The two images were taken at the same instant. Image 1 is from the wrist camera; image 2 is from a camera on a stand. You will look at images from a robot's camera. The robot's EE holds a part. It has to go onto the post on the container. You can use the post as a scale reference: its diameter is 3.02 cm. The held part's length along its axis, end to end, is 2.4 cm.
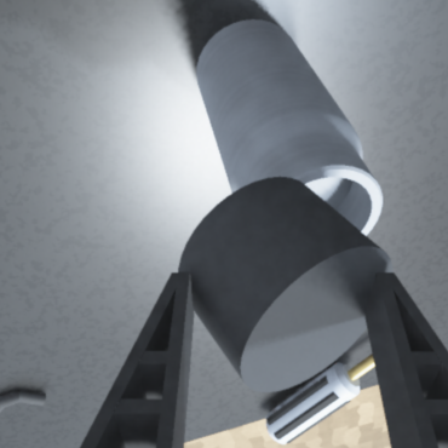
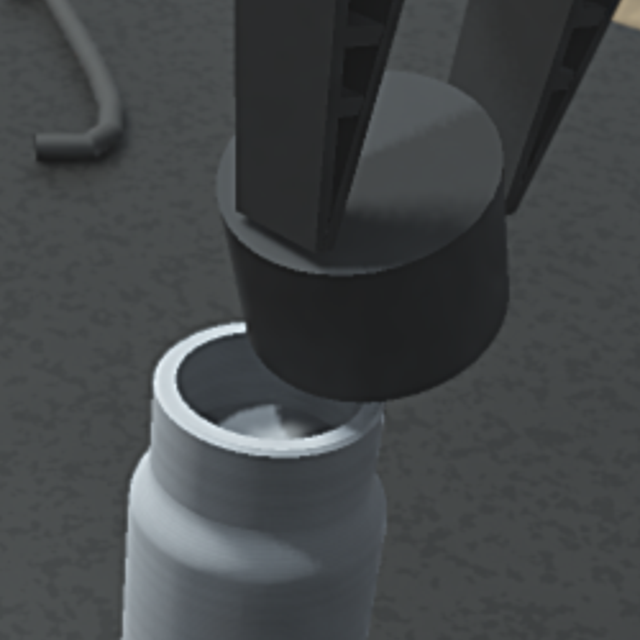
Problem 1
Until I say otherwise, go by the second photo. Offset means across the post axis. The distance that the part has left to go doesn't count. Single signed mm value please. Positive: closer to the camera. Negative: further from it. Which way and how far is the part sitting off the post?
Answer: -13
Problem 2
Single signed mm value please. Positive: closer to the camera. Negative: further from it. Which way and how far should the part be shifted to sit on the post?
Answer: 13
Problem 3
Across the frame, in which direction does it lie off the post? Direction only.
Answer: right
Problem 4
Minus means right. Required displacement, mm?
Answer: 12 mm
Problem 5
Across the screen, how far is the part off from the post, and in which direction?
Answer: 12 mm to the right
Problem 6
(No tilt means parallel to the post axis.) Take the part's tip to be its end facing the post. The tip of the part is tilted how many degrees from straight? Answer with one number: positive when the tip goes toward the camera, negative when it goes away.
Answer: -16.6°
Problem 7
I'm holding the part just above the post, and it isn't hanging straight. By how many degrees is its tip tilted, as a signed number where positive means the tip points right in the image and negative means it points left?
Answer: 11.3°
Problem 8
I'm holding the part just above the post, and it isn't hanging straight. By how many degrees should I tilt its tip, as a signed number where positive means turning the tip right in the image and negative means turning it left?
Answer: -11.3°
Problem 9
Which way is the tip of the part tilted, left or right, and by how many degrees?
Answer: Right, 11.3 degrees
